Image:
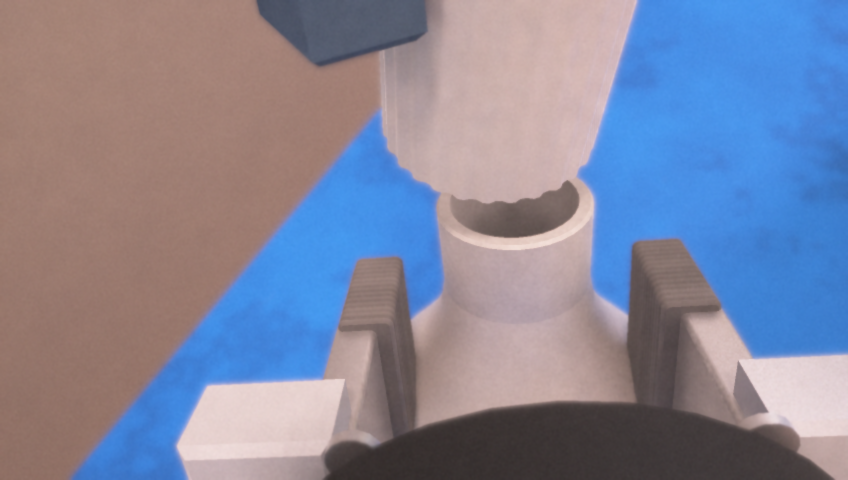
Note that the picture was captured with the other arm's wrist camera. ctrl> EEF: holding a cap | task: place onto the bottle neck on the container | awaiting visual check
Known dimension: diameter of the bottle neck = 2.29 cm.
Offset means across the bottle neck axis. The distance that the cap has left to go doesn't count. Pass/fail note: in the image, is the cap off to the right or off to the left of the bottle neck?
Off to the left
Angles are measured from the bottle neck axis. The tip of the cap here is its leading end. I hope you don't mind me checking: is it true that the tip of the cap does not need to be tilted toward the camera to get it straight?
No
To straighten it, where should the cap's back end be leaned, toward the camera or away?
It should be leaned away from the camera.
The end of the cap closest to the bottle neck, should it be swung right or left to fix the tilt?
It should be swung right.
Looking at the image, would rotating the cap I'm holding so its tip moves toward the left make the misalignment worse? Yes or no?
Yes
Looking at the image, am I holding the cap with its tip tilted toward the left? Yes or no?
Yes
